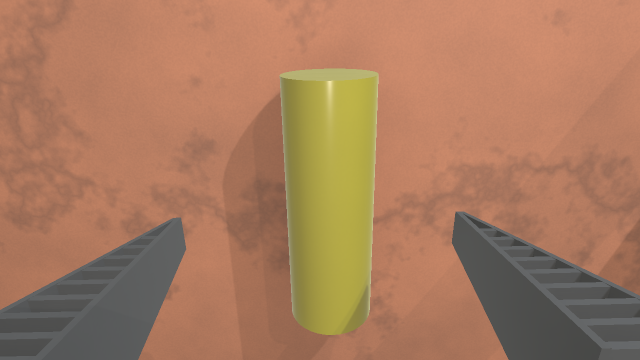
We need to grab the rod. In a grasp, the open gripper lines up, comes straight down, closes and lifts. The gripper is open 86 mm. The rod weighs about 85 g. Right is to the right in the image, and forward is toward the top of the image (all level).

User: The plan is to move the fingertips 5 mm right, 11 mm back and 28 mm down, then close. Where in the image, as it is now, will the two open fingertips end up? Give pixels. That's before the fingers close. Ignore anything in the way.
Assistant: [220, 222] and [438, 217]

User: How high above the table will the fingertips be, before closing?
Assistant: 21 mm

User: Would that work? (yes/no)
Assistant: yes

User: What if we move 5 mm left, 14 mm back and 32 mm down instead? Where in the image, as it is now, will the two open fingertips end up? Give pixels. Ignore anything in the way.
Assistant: [199, 224] and [411, 219]

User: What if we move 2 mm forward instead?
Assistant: [182, 228] and [454, 222]

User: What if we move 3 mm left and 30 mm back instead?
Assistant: [186, 310] and [434, 304]

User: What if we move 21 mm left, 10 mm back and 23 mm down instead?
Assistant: [151, 228] and [376, 223]
